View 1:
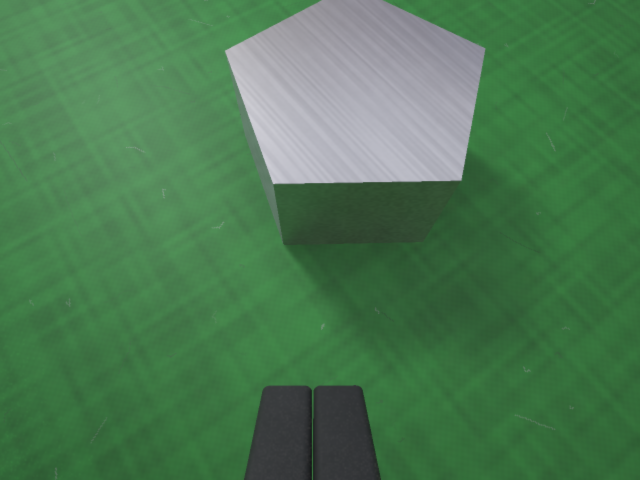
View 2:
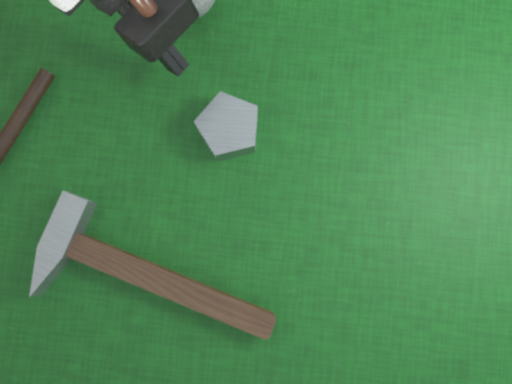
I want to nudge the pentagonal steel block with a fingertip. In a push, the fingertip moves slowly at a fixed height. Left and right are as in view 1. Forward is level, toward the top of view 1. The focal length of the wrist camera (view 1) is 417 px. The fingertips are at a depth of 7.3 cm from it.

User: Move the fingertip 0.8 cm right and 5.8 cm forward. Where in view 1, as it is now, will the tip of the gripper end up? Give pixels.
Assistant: [348, 163]

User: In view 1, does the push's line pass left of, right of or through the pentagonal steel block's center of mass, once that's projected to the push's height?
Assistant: Through it

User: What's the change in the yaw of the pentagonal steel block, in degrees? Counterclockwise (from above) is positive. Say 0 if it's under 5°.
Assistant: 0
